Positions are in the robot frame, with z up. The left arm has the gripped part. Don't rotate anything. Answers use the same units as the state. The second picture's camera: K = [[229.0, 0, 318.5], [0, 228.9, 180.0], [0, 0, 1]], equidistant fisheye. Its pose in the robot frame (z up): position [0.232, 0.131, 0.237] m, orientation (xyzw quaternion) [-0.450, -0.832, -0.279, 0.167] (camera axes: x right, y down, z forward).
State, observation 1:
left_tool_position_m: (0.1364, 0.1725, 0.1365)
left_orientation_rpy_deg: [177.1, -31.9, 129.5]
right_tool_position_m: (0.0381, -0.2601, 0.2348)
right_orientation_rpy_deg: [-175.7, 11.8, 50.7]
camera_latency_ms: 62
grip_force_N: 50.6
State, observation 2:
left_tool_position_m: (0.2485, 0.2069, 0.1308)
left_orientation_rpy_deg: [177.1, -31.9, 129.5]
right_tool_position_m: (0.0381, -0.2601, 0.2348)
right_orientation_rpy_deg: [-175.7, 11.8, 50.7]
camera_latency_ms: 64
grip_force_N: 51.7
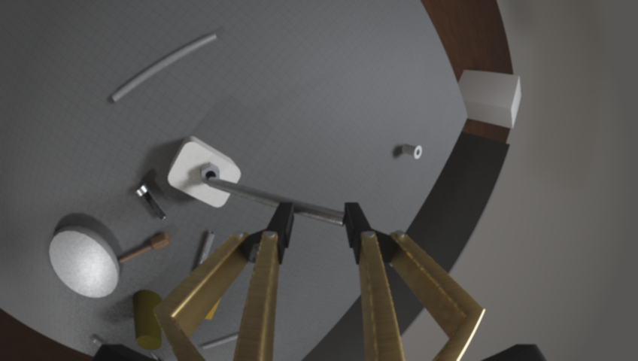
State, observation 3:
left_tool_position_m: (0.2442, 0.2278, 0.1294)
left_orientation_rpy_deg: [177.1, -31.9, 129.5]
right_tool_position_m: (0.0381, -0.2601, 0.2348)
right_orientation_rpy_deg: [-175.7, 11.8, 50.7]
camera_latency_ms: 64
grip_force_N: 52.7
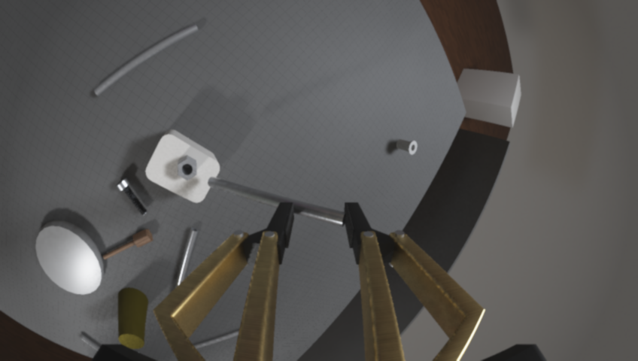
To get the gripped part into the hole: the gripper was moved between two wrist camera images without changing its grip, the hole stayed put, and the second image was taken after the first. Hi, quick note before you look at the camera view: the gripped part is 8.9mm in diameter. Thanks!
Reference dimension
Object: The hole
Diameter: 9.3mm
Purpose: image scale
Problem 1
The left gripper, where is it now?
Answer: (0.2442, 0.2278, 0.1294)
